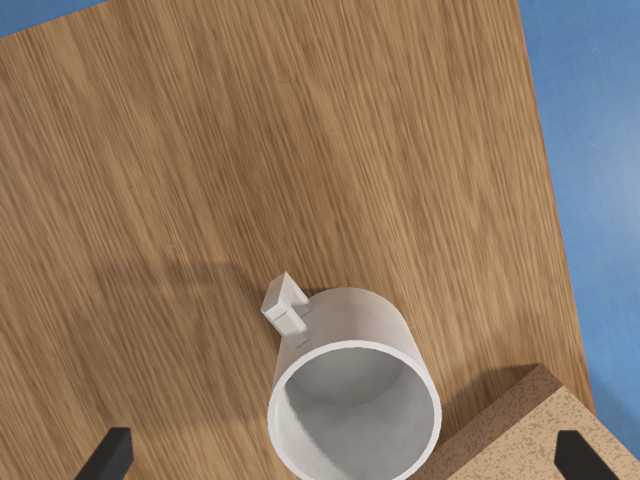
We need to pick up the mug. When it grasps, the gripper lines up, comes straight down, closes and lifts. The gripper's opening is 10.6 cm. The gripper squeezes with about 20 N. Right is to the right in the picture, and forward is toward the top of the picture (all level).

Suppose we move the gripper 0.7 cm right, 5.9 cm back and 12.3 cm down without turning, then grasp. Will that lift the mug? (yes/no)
yes
